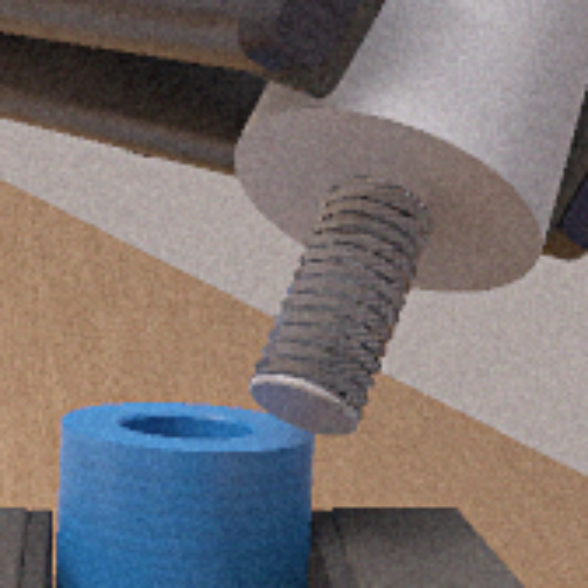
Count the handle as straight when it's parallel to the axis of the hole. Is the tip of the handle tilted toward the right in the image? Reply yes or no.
no
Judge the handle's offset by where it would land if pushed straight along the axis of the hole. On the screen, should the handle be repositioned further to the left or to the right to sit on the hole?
It should be repositioned further to the left.
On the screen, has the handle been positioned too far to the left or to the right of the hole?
It has been positioned too far to the right.
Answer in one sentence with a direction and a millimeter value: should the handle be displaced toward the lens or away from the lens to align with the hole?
It should be displaced 5.5 mm away from the lens.
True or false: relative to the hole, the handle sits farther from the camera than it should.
False
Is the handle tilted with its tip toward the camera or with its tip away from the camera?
It's tilted 30.1° with its tip toward the camera.
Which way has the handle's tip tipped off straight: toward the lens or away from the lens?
Toward the lens, by 30.1°.
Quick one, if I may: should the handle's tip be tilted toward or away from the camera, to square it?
Away
